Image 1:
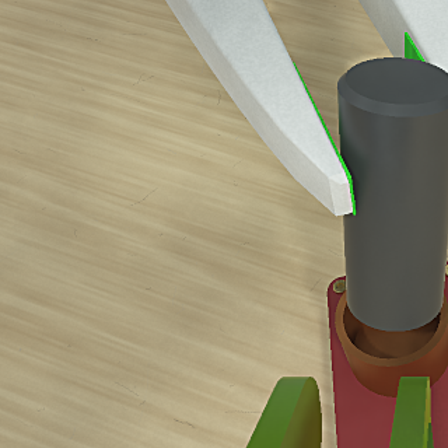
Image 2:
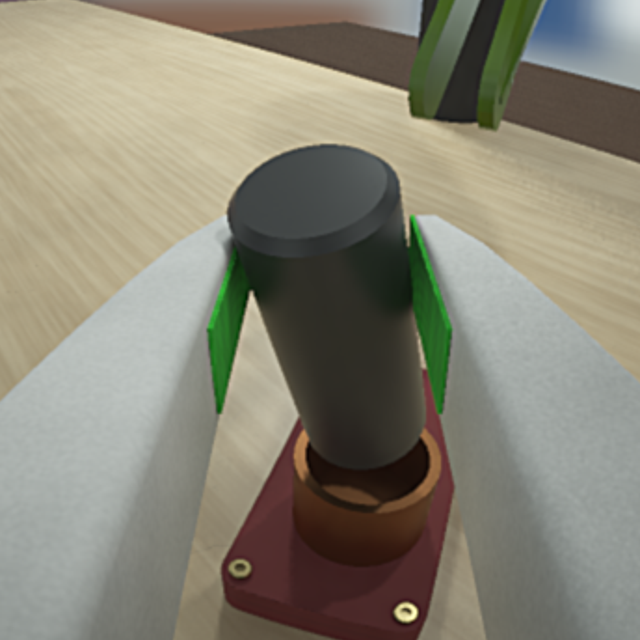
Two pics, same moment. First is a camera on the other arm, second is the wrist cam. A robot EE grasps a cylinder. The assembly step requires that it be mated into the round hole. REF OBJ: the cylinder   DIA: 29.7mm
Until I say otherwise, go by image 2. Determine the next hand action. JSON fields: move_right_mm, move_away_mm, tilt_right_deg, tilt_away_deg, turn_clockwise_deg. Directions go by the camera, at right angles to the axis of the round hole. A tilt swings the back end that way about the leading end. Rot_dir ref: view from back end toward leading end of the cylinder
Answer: {"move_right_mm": 1.8, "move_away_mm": -2.2, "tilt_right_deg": 11, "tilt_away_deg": 15, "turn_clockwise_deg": 0}

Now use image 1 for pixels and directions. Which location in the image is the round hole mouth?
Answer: [391, 314]

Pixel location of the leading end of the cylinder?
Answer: [395, 302]

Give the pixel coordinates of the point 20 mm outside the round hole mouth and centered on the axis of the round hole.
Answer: [384, 282]

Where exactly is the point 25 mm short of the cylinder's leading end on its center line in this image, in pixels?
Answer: [396, 238]

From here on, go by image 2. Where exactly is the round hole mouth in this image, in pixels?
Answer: [368, 455]

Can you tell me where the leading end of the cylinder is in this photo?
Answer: [366, 420]

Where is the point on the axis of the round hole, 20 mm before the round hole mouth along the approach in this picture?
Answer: [376, 400]

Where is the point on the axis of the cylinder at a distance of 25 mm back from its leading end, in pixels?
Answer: [351, 361]

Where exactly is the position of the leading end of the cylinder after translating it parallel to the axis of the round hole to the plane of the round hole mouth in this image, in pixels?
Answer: [362, 448]

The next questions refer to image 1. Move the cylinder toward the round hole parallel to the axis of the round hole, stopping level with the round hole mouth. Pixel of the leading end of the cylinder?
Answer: [398, 318]

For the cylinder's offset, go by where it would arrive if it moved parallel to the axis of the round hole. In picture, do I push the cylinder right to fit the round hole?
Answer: No

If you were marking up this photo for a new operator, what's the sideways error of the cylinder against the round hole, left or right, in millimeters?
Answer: Right, 2 mm
